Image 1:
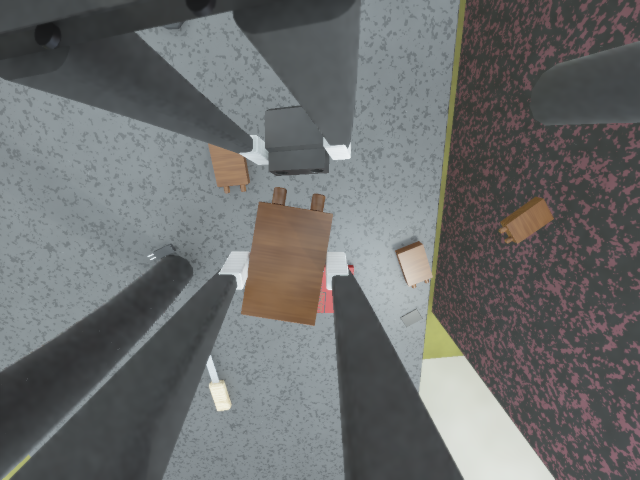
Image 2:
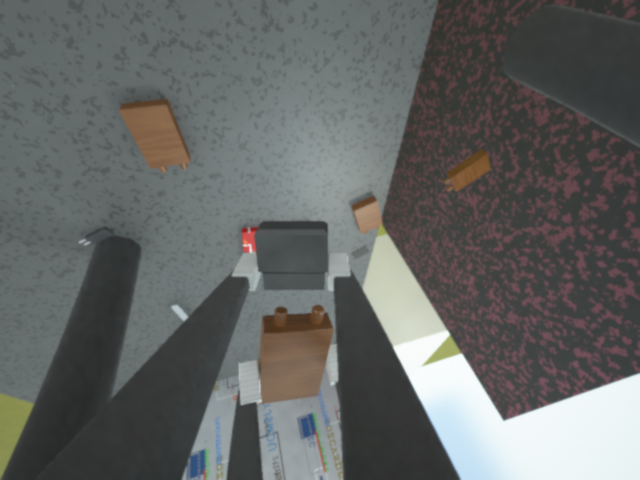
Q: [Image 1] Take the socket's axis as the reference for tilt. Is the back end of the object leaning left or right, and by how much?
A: Left, 9°
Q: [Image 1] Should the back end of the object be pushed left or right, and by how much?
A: Right, 9°
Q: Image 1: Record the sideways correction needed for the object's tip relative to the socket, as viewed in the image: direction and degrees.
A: Left, 9°
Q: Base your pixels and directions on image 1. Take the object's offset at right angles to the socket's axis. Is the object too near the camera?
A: Yes
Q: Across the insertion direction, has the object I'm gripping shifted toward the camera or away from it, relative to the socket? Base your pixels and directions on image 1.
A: It has shifted toward the camera.
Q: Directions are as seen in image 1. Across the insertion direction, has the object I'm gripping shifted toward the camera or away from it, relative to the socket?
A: It has shifted toward the camera.
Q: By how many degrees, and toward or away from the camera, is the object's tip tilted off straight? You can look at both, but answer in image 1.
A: 3 degrees, toward the camera.
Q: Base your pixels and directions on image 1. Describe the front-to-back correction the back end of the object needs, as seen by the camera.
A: Leaning toward the camera
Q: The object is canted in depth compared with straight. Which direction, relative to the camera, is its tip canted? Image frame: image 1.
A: Toward the camera
